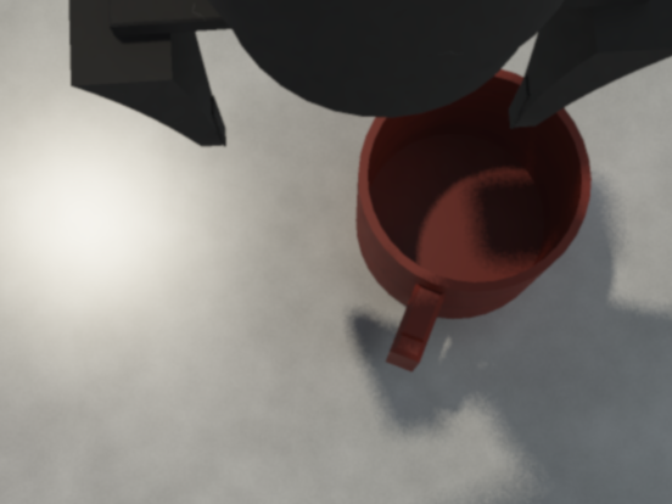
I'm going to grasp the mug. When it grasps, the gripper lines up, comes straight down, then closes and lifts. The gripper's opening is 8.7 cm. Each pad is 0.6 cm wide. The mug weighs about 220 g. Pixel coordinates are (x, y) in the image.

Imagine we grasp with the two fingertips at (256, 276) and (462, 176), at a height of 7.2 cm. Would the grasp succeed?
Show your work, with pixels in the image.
Way in: clear.
The fingers overlap it by 0.8 cm from their tips.
Width at the pads: 0.3 cm
Once gripped, the pads press on it head-on.
Weight: about 220 g
Center of mass: (456, 218), 3.9 cm horizontally from the middle of where it's gripped
The pads can hold that.
Answer: Yes.
